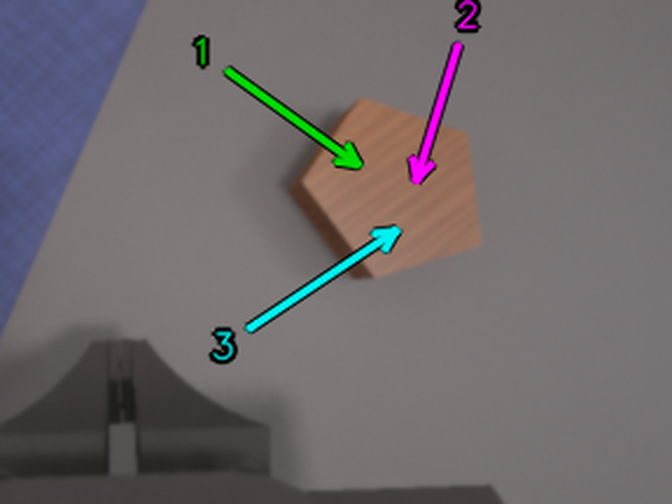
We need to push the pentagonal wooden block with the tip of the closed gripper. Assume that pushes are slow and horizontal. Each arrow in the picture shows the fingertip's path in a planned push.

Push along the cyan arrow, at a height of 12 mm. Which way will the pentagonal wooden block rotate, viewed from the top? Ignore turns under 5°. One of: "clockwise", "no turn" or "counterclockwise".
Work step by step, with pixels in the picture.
The push goes from (249, 328) to (395, 231).
In the picture, it goes mostly right.
The center of mass is at (385, 190). Projected to the push's height, it's at (391, 187).
The push's line passes below the center of mass.
Pushing right, below the center of mass, turns it counterclockwise.
Answer: counterclockwise
